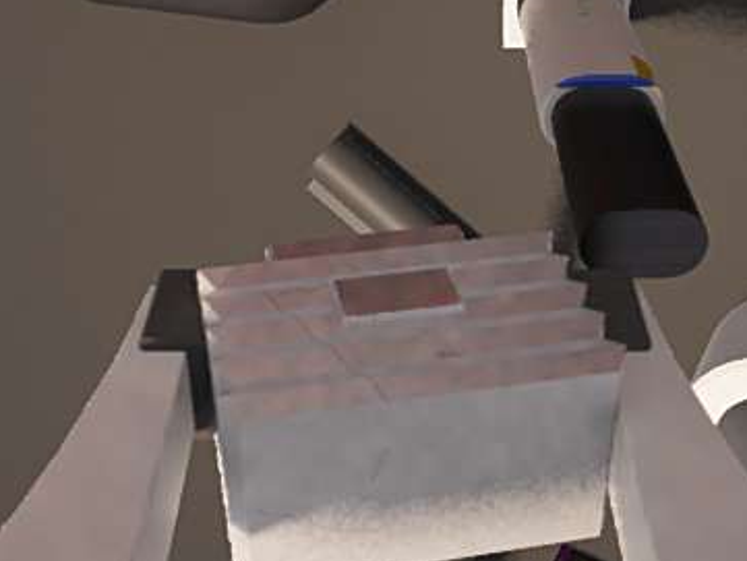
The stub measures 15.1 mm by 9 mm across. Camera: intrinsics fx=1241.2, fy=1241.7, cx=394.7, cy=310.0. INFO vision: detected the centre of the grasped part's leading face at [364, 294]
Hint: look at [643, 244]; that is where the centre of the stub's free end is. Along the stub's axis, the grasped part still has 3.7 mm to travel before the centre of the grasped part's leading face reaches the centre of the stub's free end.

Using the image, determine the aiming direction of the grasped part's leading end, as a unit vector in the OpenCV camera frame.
[-0.21, -0.54, 0.82]
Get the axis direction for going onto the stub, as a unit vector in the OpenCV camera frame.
[0.02, -0.52, 0.86]
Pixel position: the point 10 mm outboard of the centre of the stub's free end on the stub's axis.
[657, 287]
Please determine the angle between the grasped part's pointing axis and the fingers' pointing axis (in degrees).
12°
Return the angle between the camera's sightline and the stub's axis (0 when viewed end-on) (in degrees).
30°
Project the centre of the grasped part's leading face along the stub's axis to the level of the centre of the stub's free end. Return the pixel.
[366, 278]
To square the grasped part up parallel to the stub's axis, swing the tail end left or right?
Left
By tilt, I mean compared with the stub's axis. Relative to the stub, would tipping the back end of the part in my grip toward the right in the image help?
No
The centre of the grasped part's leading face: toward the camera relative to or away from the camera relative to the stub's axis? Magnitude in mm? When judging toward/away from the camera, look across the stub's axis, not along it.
Away, 0.5 mm
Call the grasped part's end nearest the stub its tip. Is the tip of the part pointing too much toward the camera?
Yes
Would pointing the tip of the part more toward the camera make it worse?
Yes
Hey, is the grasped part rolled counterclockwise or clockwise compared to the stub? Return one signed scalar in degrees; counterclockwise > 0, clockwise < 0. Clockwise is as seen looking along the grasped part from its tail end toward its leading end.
-1
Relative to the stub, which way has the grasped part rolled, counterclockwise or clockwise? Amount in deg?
Clockwise, 1°
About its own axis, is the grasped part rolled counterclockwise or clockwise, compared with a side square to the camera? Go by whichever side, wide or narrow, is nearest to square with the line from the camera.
Clockwise
